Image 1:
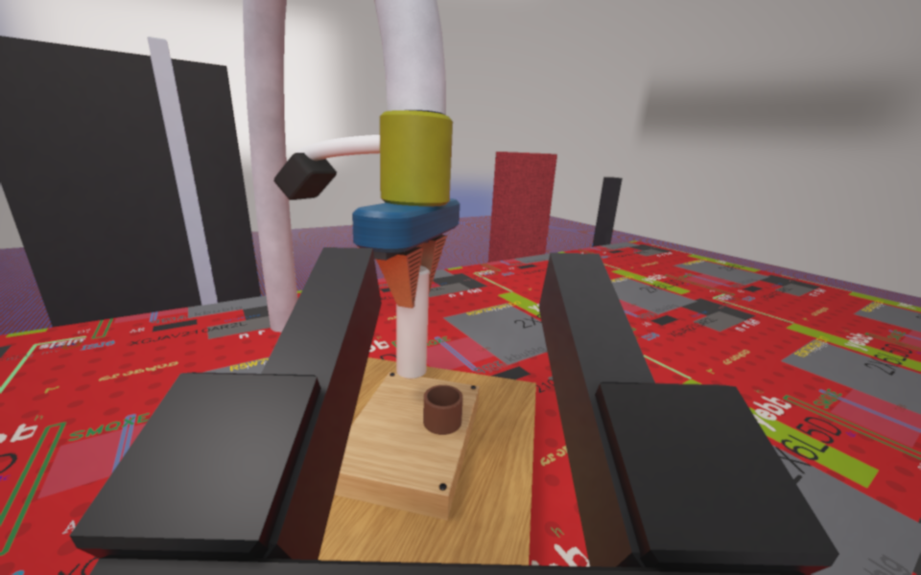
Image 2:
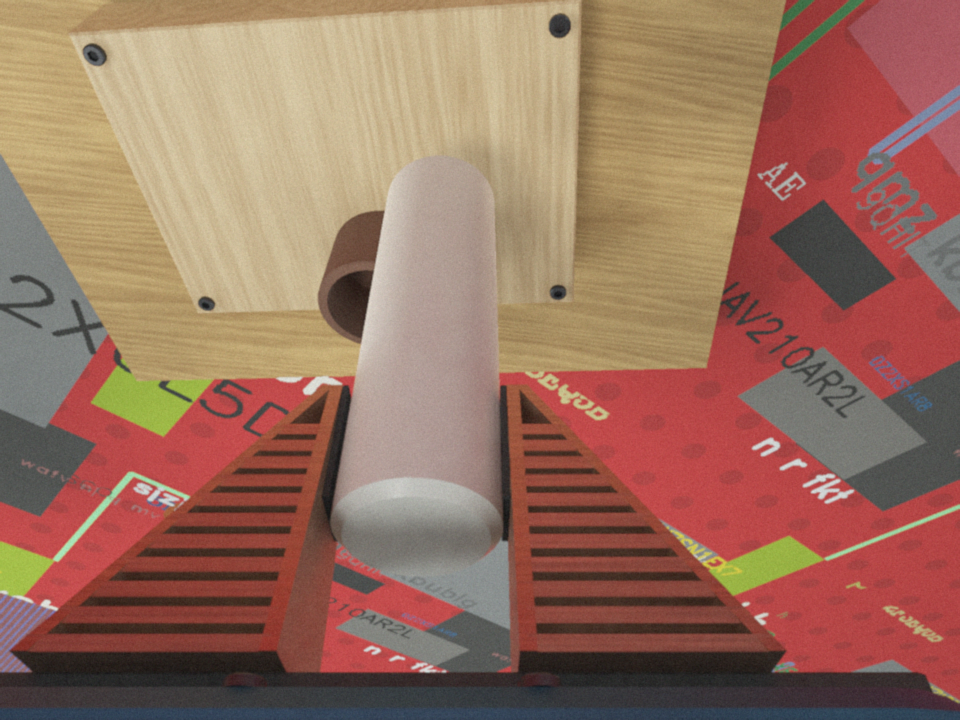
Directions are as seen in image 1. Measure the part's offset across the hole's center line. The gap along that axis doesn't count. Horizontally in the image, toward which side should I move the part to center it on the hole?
The right.
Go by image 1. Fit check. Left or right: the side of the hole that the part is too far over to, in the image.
Left
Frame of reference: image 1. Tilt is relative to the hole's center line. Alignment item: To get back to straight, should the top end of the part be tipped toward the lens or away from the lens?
The top end should be tipped 2° toward the lens.
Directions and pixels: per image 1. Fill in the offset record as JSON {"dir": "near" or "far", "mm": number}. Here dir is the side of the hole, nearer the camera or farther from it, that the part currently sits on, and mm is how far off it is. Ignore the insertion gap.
{"dir": "far", "mm": 34.5}
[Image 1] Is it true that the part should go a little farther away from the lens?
No
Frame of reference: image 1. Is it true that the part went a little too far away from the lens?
Yes
